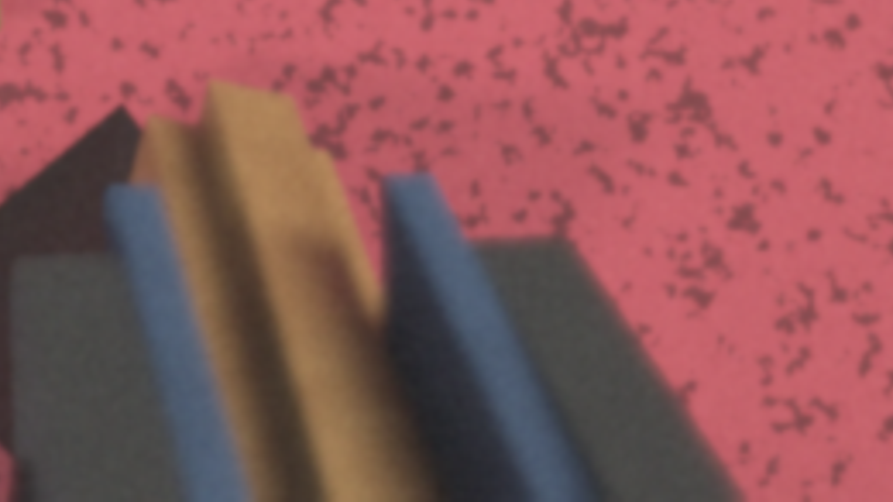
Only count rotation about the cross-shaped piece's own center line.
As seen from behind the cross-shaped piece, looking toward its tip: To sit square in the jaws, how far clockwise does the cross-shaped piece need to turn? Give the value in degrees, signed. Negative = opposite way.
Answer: -14.9
